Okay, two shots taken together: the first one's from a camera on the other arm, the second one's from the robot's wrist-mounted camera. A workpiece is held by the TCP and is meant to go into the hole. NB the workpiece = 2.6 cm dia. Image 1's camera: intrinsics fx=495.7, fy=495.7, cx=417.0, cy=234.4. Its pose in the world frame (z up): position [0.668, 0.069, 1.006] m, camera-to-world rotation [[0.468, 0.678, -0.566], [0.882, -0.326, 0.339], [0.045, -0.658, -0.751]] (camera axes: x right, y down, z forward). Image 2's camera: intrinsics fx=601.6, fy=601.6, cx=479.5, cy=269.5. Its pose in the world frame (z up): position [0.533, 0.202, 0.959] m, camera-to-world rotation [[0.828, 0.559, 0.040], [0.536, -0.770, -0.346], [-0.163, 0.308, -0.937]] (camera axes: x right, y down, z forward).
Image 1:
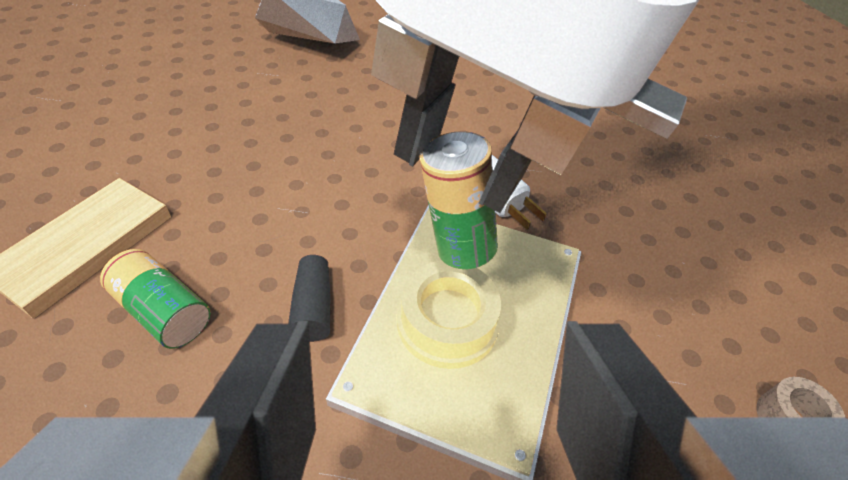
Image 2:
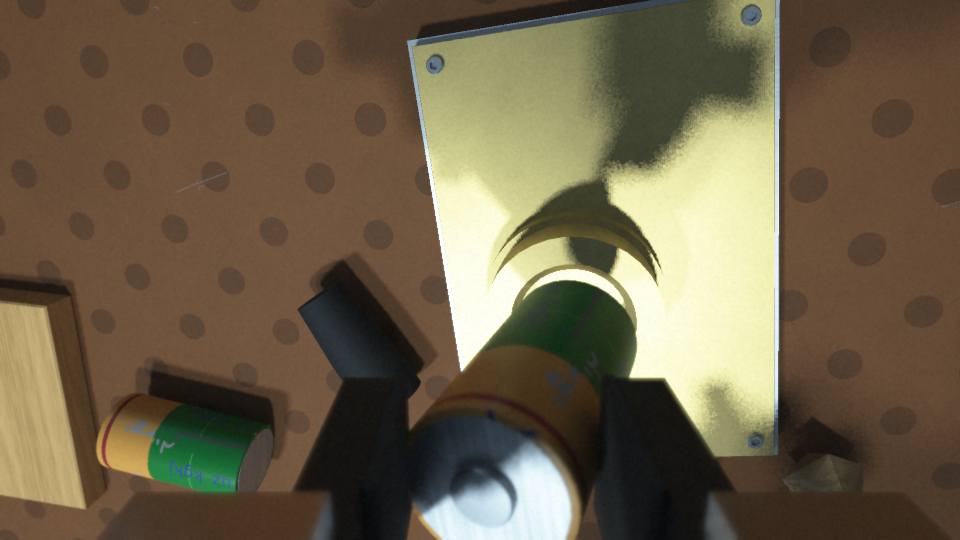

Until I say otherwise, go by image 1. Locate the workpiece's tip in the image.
(467, 247)

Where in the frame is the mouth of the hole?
(451, 299)

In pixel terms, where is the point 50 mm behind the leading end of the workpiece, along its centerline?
(455, 150)

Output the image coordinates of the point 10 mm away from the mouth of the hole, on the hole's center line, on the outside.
(453, 286)

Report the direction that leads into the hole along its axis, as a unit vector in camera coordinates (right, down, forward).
[-0.05, 0.66, 0.75]

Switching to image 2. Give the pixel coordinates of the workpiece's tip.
(573, 338)

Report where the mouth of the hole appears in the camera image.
(572, 323)

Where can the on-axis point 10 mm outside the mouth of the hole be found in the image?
(571, 340)

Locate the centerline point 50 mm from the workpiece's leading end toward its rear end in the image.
(484, 493)

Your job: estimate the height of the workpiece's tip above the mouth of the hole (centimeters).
2.85 cm

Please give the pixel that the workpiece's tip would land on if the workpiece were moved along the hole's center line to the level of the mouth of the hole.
(575, 291)

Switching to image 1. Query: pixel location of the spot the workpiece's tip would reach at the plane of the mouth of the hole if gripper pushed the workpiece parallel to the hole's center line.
(460, 285)

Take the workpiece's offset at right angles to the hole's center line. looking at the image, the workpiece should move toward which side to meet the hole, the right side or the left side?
the left side

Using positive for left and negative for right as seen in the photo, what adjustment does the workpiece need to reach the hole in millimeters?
+2.9 mm

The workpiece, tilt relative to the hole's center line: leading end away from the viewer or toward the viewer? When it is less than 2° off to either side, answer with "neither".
Toward

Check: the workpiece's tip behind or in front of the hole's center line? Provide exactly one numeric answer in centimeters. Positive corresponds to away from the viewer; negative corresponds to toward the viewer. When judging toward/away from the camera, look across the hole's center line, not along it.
0.84

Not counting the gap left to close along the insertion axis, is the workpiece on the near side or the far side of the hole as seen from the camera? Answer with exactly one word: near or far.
far

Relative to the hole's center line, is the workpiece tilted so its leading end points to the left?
No
